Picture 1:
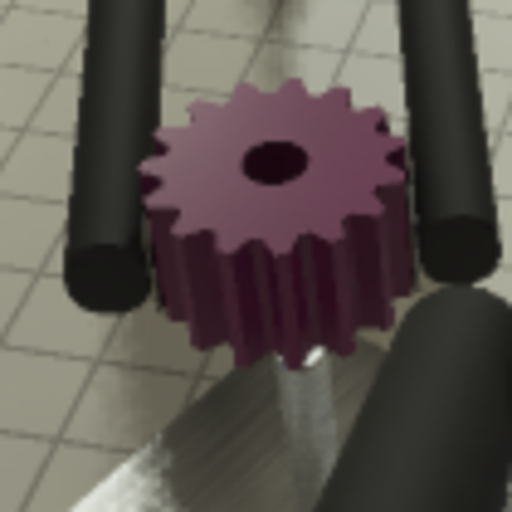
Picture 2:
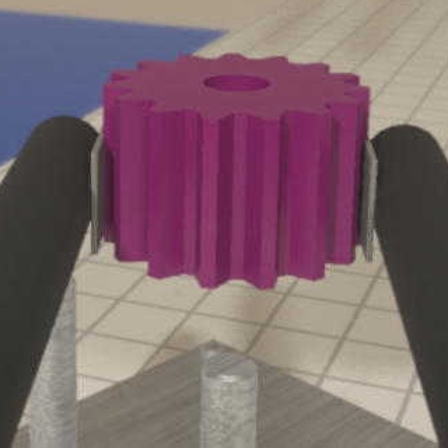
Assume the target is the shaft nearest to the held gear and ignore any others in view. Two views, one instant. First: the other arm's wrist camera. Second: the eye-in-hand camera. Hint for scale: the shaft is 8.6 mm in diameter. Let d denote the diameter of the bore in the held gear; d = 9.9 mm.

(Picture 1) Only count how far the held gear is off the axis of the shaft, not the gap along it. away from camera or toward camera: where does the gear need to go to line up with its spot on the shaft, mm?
away from camera, 2.9 mm
